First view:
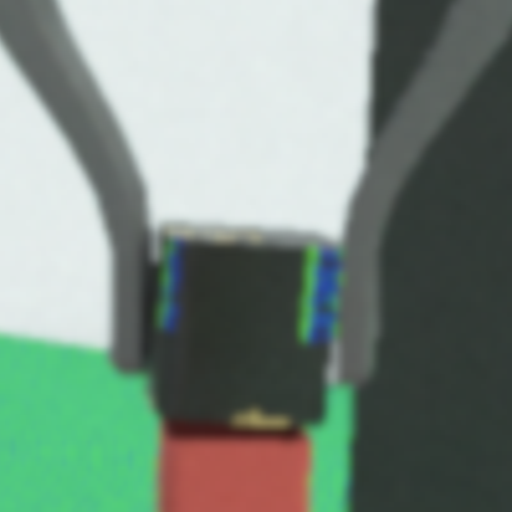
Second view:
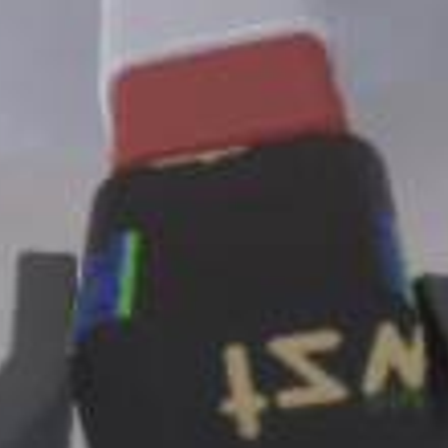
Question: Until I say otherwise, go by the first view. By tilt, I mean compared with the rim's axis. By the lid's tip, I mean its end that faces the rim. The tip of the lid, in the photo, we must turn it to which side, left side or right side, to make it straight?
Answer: right
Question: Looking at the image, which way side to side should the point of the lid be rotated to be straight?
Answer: Right
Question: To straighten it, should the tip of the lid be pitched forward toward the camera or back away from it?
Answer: The tip should be pitched back away from the camera.
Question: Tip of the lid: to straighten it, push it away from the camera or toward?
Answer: Away
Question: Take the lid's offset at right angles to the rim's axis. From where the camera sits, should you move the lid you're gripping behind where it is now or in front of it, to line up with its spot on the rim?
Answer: In front
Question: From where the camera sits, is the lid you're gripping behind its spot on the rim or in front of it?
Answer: Behind
